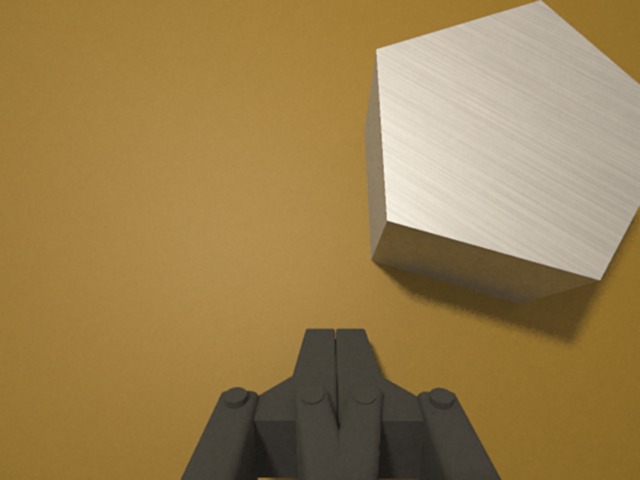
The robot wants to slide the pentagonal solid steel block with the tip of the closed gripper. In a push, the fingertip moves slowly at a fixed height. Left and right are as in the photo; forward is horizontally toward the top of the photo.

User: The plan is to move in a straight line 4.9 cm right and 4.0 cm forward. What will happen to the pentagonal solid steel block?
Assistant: It slides, and turns counterclockwise by about 20° (seen from above).
